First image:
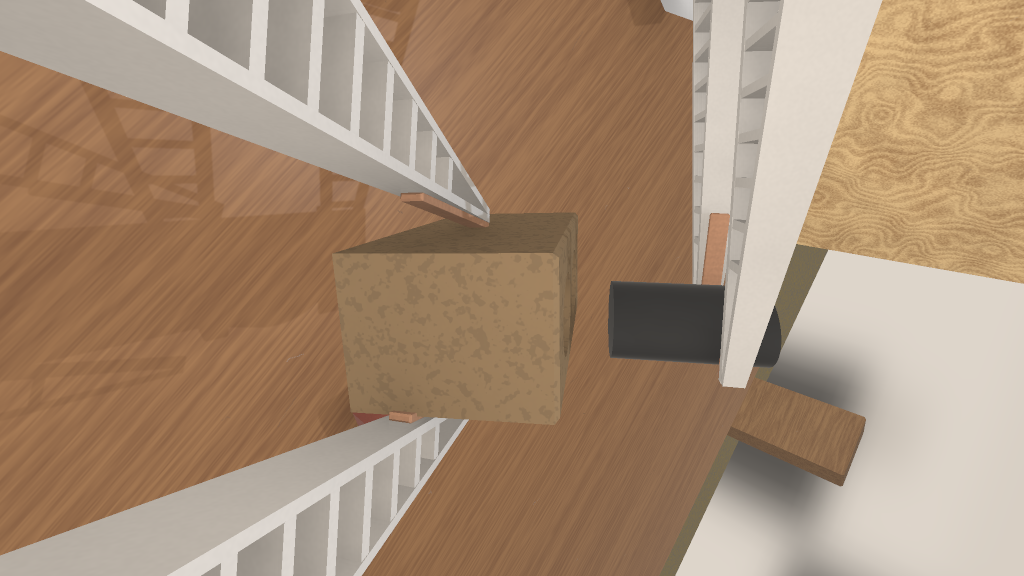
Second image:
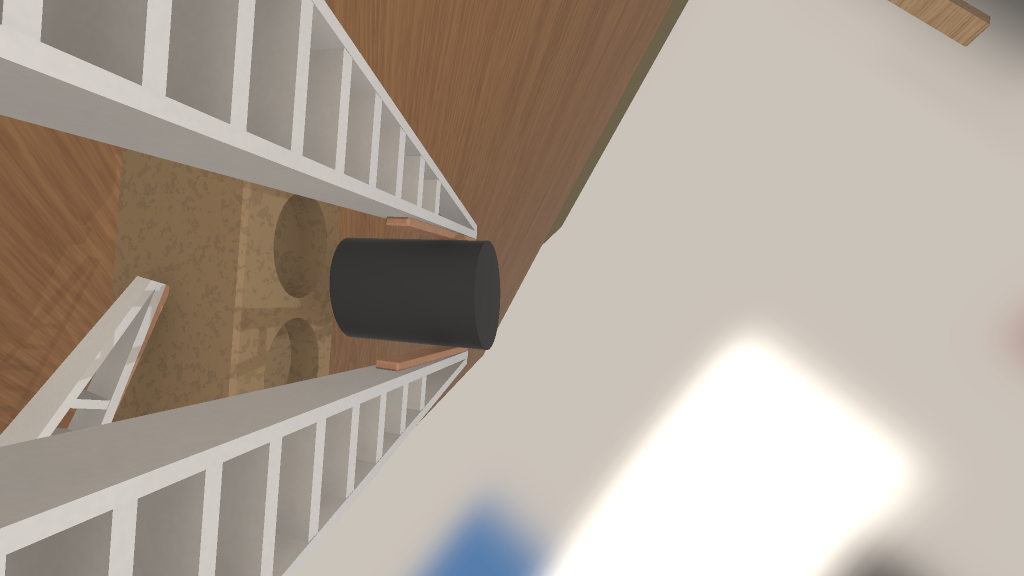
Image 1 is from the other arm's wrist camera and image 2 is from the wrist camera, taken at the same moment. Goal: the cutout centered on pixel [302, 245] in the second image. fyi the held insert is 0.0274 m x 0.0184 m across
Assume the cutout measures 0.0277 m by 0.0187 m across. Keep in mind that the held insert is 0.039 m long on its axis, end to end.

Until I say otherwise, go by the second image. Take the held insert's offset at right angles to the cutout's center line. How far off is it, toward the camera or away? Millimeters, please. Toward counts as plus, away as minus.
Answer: -7.7 mm
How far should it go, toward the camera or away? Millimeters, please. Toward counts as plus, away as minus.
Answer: +7.7 mm
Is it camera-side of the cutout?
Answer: No.
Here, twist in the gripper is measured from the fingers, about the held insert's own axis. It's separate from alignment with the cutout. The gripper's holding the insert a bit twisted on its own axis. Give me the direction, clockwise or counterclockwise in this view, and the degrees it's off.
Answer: Counterclockwise, 13.9°
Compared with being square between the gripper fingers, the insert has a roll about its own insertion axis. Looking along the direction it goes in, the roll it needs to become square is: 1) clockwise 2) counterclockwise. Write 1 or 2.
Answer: 1
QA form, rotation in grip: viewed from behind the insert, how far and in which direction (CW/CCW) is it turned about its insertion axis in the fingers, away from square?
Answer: 13.9° CCW
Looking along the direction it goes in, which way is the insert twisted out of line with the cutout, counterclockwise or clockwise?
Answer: It's twisted 14.0° counterclockwise out of line.
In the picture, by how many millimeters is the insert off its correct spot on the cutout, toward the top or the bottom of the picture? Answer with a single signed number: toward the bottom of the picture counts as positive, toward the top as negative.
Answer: +10.4 mm
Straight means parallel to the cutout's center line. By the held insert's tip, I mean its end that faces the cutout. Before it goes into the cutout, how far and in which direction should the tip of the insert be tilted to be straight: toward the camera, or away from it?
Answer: 2.2° away from the camera
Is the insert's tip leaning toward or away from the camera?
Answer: It's leaning toward the camera.
